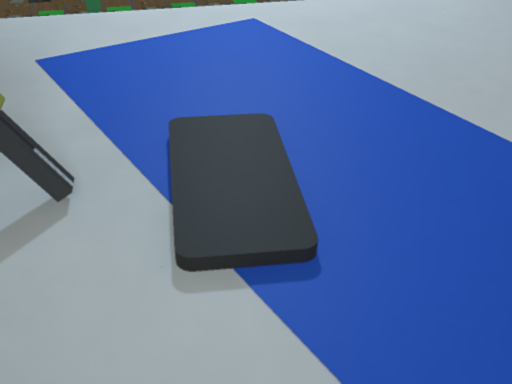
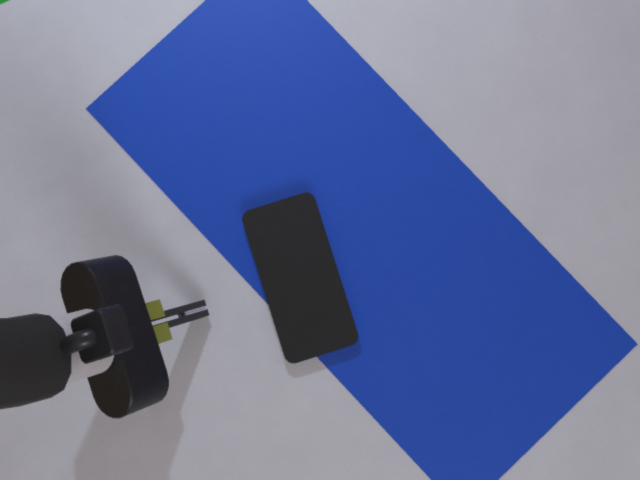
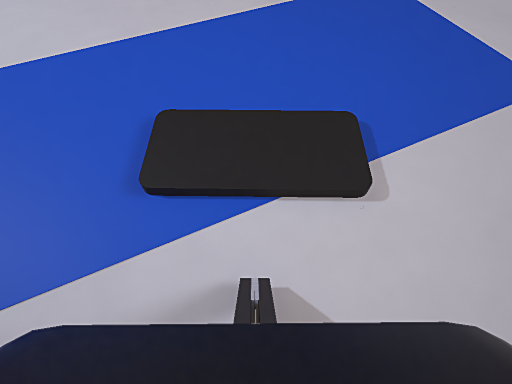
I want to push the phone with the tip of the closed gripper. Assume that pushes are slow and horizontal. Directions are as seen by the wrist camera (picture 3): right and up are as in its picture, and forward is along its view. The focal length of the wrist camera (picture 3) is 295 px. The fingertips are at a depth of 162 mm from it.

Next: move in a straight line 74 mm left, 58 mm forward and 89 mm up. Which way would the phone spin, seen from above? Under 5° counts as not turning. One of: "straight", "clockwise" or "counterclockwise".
clockwise
